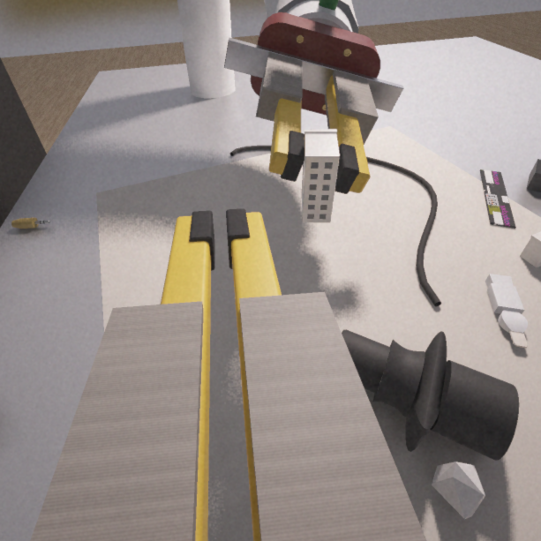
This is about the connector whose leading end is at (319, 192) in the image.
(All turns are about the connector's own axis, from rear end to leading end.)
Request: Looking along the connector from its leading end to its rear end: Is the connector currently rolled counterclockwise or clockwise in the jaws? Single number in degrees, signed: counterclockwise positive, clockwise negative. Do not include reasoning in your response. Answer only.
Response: 15.9
